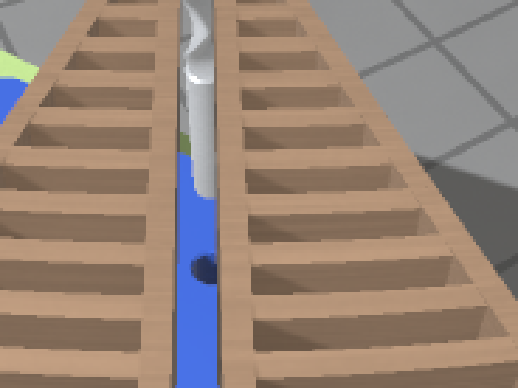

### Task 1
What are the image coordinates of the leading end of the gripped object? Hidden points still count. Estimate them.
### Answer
[211, 186]

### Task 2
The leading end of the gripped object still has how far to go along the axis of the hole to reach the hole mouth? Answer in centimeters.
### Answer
1.17 cm

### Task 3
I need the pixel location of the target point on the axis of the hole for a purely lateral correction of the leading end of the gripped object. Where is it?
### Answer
[212, 226]

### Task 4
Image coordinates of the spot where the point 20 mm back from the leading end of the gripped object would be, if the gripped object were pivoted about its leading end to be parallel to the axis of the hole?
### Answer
[210, 103]

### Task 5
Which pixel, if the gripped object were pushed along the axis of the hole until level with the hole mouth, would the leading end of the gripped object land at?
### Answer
[211, 228]

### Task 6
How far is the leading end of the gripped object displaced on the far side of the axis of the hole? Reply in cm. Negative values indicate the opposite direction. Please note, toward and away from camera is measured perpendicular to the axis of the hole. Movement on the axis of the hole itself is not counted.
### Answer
0.76

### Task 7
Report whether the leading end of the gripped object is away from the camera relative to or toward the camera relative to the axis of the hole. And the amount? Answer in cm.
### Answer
0.76 cm away

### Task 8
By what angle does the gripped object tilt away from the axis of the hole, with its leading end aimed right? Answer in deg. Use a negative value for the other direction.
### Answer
1

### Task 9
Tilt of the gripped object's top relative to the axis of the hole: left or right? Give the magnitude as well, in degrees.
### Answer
1 degree left

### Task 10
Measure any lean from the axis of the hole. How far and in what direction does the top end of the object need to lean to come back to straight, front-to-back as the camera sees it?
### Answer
6° away from the camera

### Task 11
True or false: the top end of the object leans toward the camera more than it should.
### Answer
True
